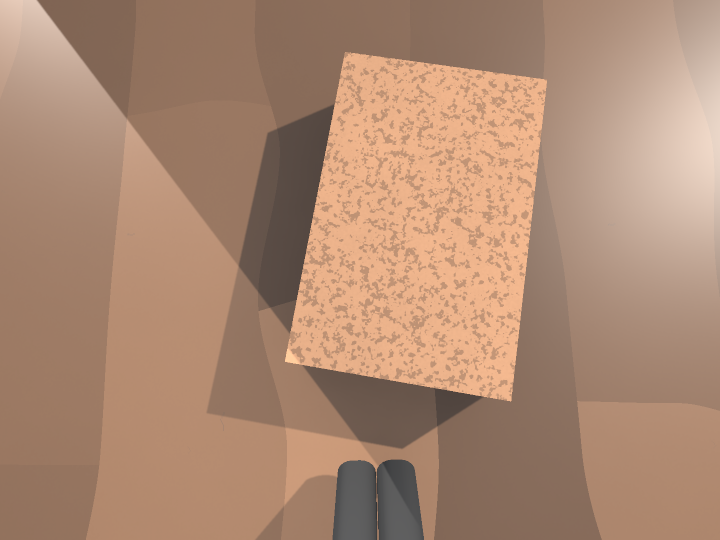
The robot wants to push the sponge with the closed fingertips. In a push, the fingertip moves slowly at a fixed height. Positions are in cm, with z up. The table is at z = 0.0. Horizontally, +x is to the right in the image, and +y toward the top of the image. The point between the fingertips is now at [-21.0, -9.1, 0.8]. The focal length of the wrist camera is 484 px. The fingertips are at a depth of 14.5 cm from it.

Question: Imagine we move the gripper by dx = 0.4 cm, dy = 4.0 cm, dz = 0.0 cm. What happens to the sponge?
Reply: It slides along with almost no turn.
